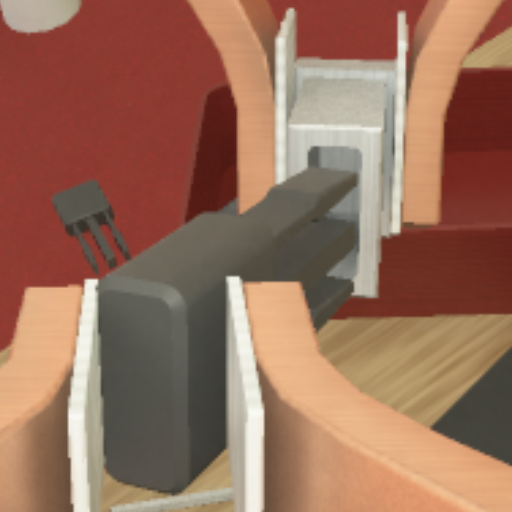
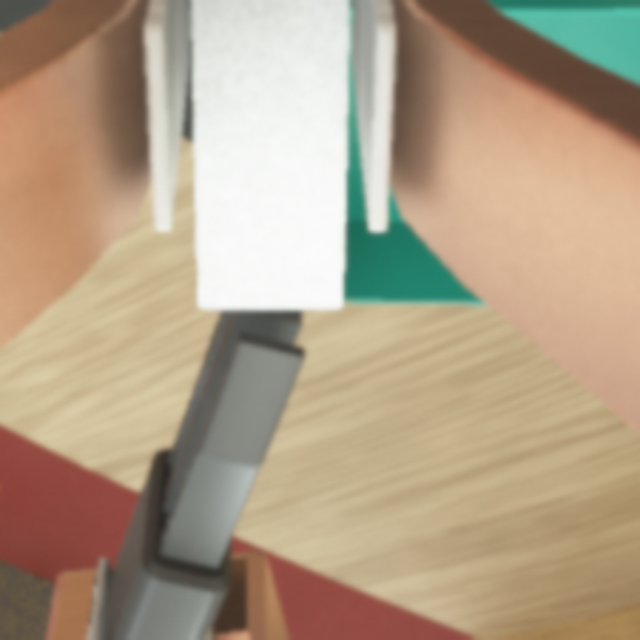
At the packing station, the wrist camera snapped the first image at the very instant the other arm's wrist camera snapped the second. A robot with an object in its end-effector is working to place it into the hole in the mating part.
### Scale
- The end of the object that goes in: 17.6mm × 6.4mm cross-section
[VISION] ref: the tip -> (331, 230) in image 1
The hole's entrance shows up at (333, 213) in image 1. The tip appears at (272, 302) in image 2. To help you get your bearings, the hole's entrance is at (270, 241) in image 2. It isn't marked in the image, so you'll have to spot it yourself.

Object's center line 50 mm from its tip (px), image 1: (141, 389)
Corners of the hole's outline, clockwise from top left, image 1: (308, 145), (362, 147), (357, 279), (305, 277)
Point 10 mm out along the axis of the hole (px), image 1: (329, 238)
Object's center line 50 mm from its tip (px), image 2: (143, 633)
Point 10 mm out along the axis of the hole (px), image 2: (270, 328)
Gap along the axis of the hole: 6.9 mm
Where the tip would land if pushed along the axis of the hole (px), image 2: (272, 241)
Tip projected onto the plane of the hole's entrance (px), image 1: (334, 213)

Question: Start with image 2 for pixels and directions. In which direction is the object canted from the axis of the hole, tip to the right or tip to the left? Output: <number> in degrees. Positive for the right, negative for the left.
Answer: 17

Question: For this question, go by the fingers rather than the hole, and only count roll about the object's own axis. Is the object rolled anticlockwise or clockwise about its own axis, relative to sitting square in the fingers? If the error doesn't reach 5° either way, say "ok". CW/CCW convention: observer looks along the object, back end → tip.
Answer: ok
